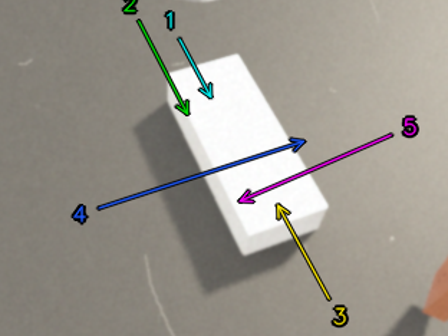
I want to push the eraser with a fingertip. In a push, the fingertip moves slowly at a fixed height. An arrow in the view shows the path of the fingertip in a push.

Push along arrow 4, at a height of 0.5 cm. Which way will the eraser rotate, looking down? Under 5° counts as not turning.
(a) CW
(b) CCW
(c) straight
b
